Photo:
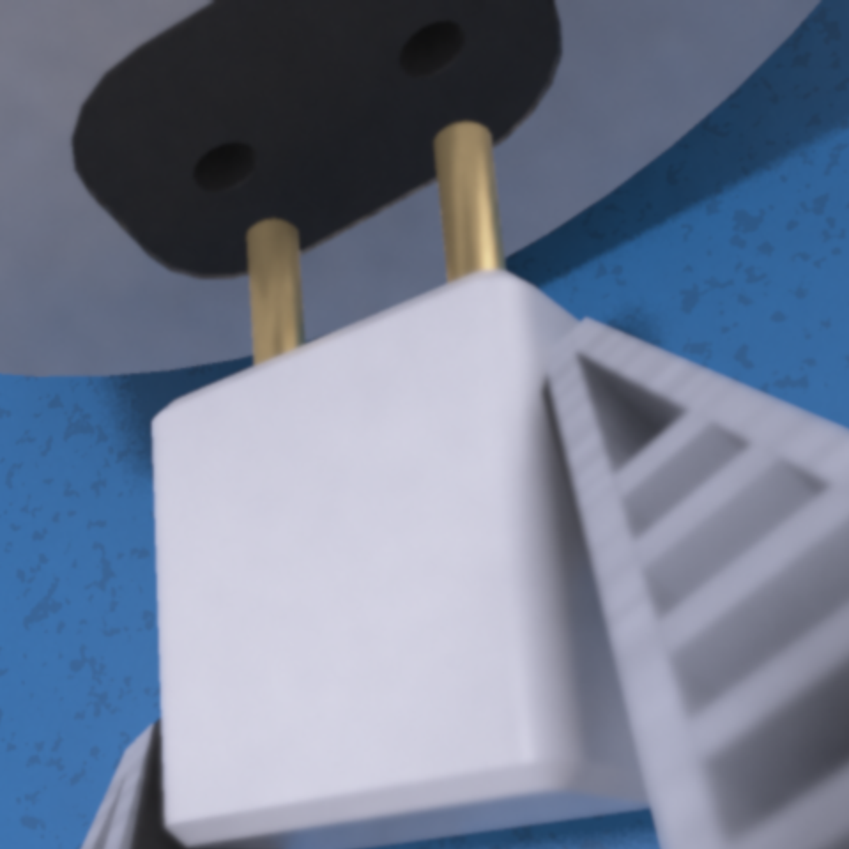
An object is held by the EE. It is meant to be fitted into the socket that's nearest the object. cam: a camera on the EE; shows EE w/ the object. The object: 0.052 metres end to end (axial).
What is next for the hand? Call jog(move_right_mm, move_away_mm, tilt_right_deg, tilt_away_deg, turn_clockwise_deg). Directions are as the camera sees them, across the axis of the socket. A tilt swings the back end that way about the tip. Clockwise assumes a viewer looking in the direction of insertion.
jog(-0.1, -2.0, 17, -1, 18)

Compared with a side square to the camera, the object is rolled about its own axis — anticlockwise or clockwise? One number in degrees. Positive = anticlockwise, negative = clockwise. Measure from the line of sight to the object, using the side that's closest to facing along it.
33

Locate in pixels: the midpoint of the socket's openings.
(327, 110)

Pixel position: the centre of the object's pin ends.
(362, 185)

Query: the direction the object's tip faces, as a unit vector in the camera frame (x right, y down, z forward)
[-0.07, -0.96, 0.25]

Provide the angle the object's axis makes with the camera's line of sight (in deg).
56

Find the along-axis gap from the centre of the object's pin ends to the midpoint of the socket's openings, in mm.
6

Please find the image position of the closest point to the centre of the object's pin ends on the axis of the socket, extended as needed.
(354, 171)

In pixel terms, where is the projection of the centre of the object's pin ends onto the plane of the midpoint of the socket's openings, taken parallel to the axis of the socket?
(335, 124)

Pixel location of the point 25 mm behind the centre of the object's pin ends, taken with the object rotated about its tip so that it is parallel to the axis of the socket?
(476, 443)

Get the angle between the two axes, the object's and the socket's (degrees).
17
